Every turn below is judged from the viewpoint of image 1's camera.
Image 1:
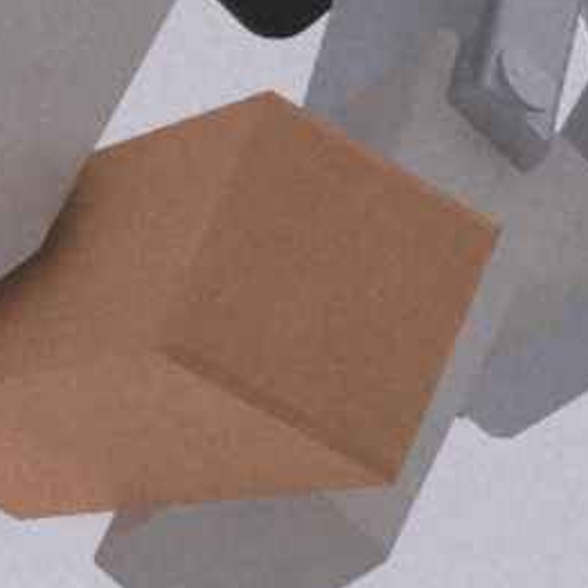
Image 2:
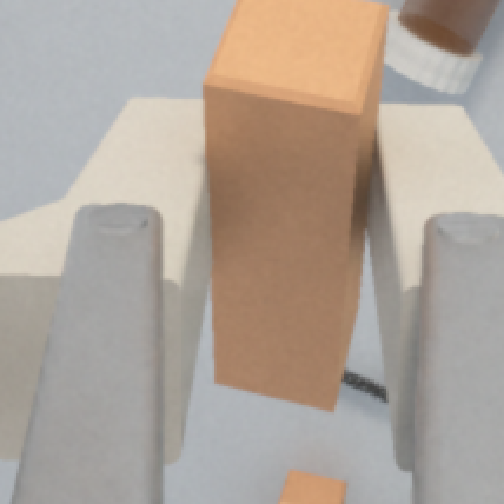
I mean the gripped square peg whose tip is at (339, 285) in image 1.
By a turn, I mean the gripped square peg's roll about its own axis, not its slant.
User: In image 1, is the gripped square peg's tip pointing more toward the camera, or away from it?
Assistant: toward
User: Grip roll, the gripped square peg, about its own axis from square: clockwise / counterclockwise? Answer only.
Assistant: counterclockwise
